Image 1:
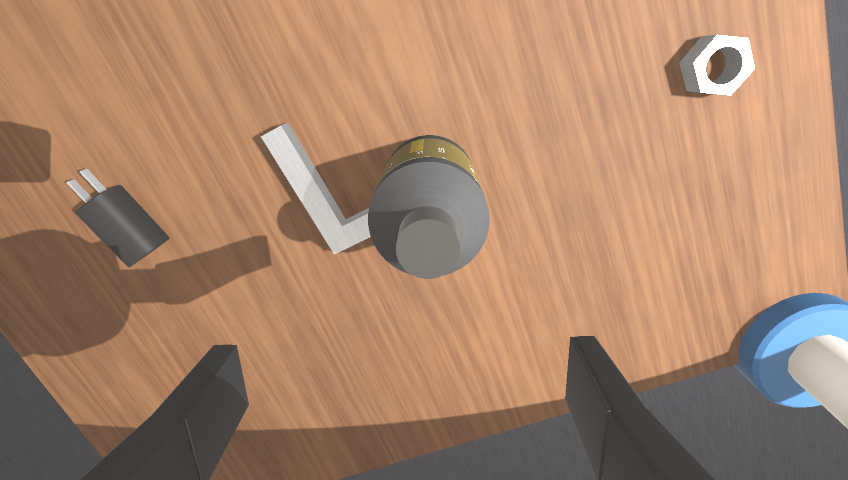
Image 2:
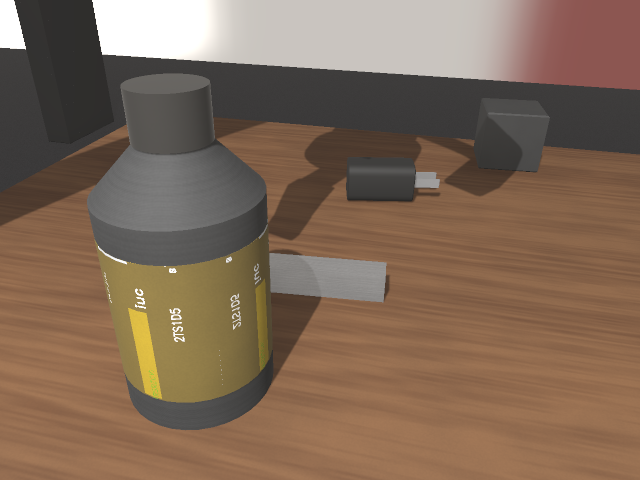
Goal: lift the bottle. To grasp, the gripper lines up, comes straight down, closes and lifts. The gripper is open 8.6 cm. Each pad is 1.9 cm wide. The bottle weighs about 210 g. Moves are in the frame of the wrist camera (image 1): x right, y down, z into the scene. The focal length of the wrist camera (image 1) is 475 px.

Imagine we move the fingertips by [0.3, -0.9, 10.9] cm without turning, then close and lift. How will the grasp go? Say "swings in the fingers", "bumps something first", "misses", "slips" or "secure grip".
misses
